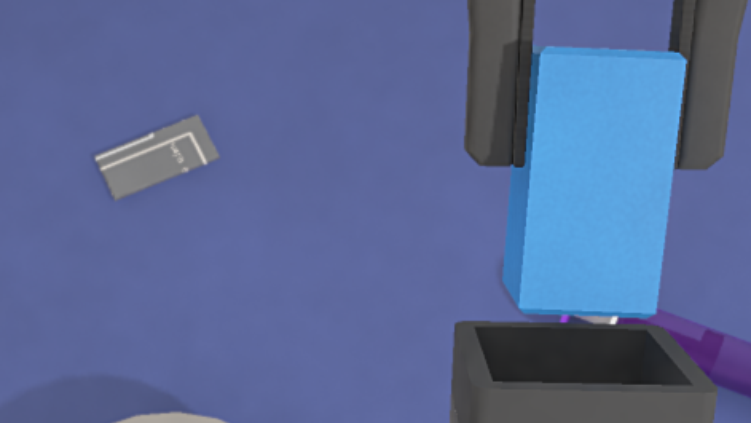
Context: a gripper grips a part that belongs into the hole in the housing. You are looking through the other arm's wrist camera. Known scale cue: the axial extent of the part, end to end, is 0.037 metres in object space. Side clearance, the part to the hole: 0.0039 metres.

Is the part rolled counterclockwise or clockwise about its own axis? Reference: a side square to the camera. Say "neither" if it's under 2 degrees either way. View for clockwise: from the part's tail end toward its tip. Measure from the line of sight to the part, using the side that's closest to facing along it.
counterclockwise
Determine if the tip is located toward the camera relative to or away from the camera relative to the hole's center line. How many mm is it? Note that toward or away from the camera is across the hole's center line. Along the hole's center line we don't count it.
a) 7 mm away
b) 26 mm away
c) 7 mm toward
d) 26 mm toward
a
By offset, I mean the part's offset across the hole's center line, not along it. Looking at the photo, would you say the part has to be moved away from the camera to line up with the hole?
No
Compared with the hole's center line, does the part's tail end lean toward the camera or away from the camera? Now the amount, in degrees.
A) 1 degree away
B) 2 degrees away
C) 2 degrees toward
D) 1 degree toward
B
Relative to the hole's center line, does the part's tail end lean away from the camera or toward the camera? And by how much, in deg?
away, 2 degrees
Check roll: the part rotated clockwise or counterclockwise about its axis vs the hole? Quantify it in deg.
0 degrees
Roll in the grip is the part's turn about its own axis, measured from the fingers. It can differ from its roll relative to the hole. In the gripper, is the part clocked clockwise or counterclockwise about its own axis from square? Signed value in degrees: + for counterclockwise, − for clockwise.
0
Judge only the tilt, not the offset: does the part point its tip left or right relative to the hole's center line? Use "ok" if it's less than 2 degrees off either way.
ok
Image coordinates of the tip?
[574, 302]
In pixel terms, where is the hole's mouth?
[575, 353]
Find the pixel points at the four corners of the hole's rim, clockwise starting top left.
[473, 326], [646, 329], [694, 385], [492, 381]
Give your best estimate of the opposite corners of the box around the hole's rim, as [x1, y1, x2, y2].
[473, 326, 694, 385]
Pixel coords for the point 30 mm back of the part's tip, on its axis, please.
[594, 97]
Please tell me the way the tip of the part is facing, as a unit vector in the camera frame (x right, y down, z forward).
[-0.04, 0.95, 0.30]
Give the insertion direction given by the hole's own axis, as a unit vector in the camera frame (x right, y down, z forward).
[-0.02, 0.94, 0.34]
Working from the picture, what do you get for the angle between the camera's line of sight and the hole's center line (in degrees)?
73 degrees
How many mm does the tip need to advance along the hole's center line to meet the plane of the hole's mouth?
6 mm
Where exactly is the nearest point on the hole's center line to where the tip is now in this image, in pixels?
[579, 315]
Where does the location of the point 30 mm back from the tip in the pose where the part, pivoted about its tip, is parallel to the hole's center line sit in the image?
[592, 98]
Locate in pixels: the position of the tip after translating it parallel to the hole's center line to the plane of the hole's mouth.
[571, 339]
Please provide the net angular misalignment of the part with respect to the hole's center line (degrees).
2 degrees
